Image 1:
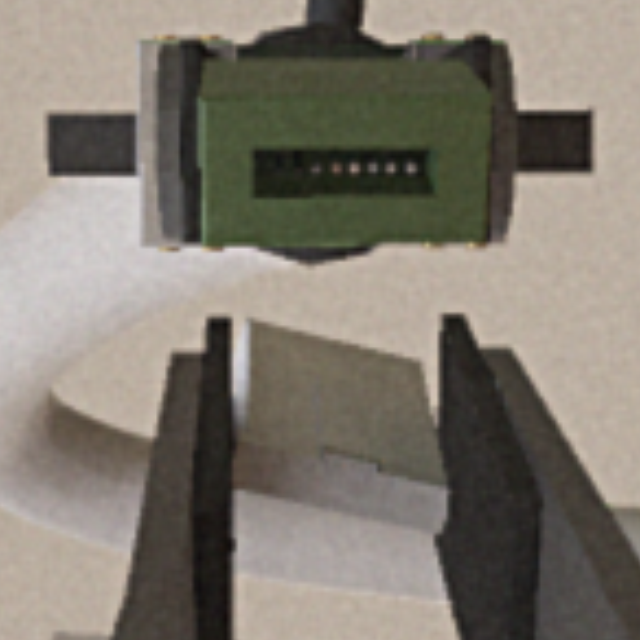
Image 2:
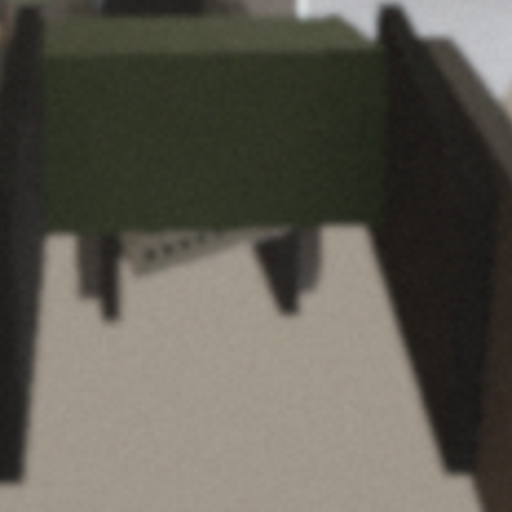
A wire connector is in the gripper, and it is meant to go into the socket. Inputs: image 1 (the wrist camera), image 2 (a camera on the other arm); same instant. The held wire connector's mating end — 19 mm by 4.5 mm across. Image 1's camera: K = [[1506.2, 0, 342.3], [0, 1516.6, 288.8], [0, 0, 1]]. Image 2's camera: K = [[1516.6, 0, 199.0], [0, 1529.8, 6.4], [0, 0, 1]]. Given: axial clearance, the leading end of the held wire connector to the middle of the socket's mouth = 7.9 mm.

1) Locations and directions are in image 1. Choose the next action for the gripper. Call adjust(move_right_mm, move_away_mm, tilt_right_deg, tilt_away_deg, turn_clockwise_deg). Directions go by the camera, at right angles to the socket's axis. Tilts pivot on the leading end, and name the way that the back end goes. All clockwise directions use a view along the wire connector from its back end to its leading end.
adjust(5.7, -16.8, 2, -10, -16)
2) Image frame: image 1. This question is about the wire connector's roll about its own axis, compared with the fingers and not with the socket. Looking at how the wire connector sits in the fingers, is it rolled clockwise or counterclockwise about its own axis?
clockwise
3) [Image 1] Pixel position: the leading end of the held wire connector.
[328, 356]
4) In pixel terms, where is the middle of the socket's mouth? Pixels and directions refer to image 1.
[346, 172]
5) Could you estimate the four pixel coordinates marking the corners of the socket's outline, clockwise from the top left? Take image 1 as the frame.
[252, 148], [439, 147], [438, 196], [253, 197]
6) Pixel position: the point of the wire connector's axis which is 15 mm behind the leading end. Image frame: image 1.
[336, 434]
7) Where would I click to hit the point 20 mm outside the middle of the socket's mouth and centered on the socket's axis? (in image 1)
[360, 221]
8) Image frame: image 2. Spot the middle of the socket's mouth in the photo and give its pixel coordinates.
[194, 93]
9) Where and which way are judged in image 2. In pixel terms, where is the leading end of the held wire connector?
[209, 235]
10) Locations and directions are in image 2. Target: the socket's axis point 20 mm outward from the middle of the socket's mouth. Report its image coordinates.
[181, 62]
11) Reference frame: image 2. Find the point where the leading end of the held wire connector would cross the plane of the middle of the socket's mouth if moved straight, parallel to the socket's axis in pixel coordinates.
[216, 256]
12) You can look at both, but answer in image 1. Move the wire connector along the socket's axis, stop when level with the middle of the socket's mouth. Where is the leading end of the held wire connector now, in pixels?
[324, 331]
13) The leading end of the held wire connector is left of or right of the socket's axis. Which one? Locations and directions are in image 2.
right
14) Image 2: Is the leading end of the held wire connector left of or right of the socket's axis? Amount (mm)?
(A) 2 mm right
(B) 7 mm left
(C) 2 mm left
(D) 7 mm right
A
